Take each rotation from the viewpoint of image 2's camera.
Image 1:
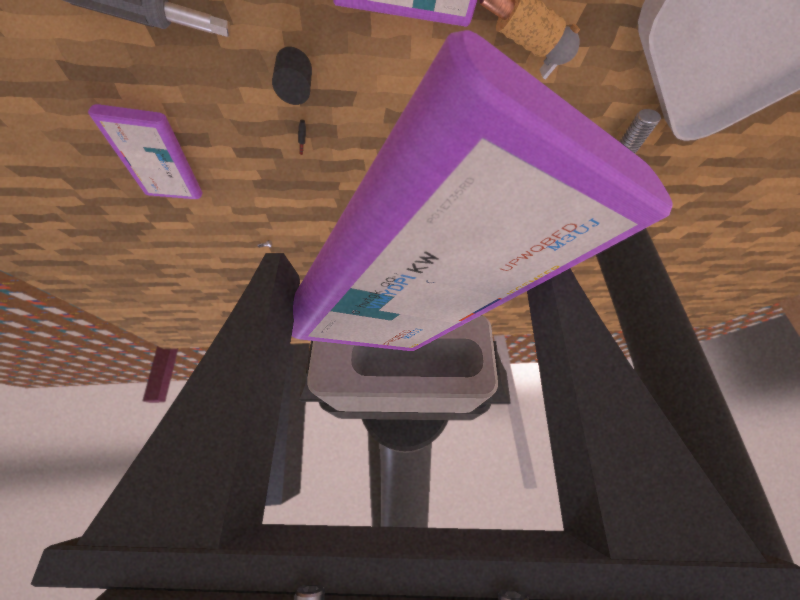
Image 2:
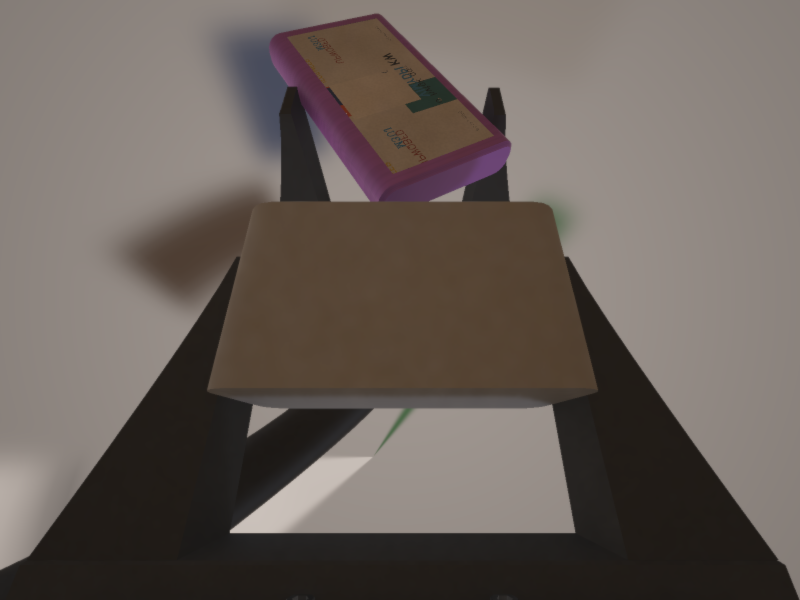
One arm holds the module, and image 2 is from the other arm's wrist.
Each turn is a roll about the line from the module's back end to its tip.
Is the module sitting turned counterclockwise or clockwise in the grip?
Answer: Clockwise
